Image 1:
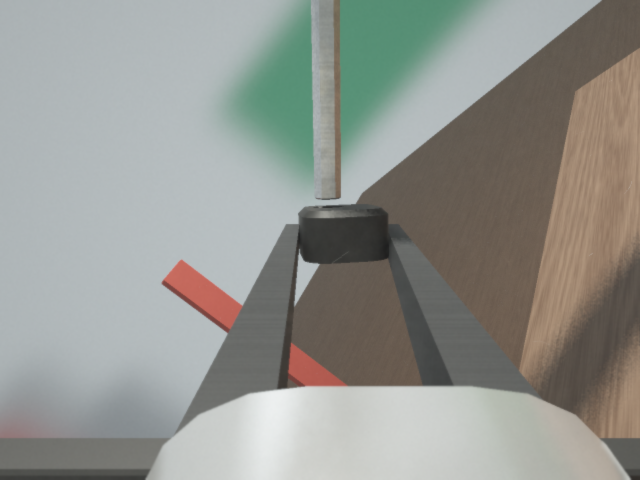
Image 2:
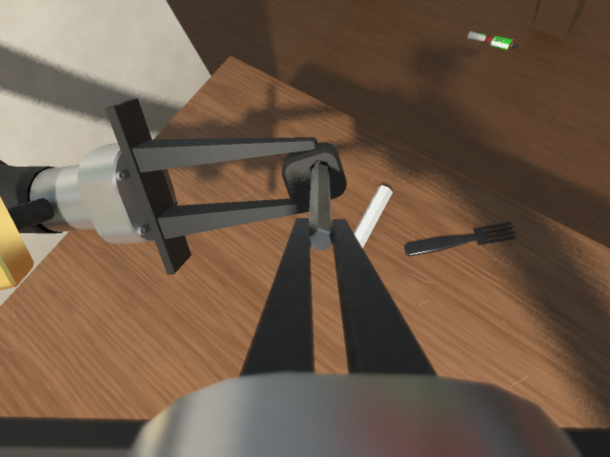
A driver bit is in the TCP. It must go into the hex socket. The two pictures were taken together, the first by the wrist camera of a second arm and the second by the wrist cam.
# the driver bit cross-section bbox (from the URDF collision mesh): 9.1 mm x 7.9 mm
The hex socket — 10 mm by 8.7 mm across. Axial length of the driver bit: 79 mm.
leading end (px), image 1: (327, 198)
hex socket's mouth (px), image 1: (327, 206)
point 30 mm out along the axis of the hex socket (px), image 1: (324, 116)
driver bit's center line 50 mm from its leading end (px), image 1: (325, 43)
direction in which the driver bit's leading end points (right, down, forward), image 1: [0.02, 0.98, 0.18]
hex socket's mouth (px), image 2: (320, 170)
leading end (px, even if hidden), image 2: (320, 171)
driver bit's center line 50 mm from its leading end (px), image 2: (320, 209)
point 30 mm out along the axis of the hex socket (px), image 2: (322, 188)
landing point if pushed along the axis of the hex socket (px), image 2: (320, 170)
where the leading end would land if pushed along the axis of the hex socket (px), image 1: (328, 206)
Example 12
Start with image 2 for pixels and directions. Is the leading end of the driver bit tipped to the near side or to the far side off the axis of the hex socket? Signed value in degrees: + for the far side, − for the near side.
-1
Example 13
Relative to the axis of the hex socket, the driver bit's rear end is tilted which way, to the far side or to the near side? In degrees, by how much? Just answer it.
far side, 1°
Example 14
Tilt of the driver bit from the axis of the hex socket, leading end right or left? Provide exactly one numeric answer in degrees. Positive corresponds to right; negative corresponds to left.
+2
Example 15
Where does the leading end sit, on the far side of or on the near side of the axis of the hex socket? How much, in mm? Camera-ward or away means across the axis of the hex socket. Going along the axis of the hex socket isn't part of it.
0 mm
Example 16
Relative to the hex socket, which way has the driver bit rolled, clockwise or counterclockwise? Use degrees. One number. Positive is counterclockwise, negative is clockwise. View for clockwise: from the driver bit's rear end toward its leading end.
-5
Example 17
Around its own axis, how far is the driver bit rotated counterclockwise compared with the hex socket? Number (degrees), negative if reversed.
-5
